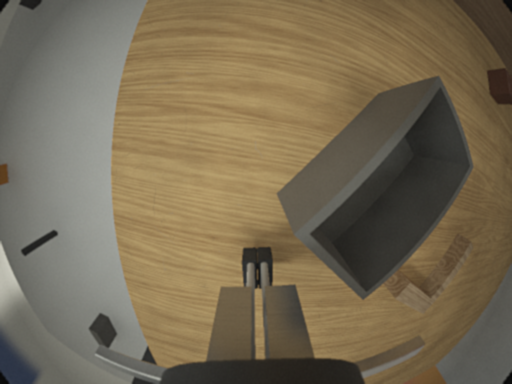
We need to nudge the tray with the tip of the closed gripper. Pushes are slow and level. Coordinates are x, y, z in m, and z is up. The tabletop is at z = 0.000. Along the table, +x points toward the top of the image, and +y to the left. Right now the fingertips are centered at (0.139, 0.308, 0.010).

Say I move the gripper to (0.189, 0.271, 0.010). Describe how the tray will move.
It slides, and turns clockwise by about 15° (seen from above).
